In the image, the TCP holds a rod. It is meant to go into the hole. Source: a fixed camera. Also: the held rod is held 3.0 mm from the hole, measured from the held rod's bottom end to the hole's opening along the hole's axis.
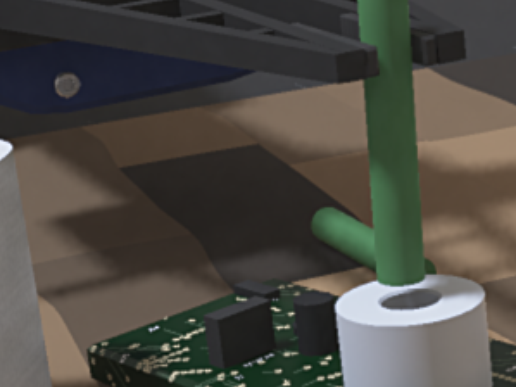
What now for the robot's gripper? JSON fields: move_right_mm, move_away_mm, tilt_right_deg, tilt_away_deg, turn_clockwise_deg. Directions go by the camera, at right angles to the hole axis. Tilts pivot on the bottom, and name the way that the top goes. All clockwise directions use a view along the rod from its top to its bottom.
{"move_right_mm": 1.0, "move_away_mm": -0.7, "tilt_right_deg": -2, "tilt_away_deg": -1, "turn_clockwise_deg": 0}
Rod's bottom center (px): (401, 278)
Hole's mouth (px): (410, 299)
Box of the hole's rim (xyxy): [380, 289, 439, 309]
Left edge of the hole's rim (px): (380, 302)
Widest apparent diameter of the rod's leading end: 48 px
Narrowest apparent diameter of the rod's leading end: 15 px
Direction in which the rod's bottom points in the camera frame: [0.06, 0.96, 0.28]
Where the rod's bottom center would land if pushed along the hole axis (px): (403, 298)
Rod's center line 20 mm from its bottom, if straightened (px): (387, 147)
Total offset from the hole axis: 1.2 mm
